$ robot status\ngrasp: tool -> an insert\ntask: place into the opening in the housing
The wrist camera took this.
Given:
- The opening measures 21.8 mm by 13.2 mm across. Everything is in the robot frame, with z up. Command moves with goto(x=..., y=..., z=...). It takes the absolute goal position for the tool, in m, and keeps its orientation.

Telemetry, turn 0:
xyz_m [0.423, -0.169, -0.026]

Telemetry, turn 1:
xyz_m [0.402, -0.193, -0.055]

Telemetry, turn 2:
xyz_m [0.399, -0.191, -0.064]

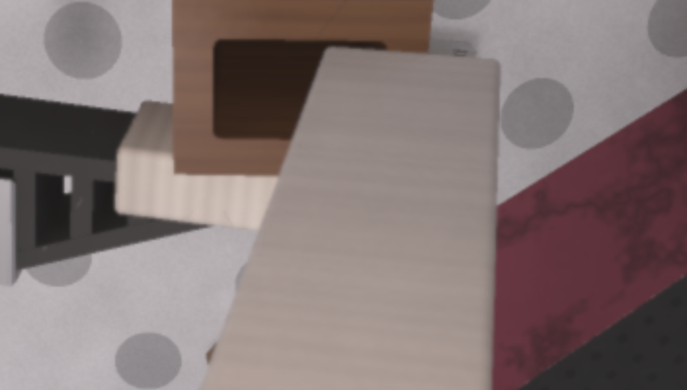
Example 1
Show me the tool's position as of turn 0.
[0.423, -0.169, -0.026]

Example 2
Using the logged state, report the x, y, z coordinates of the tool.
[0.399, -0.191, -0.064]

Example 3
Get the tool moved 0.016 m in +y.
goto(x=0.399, y=-0.175, z=-0.064)
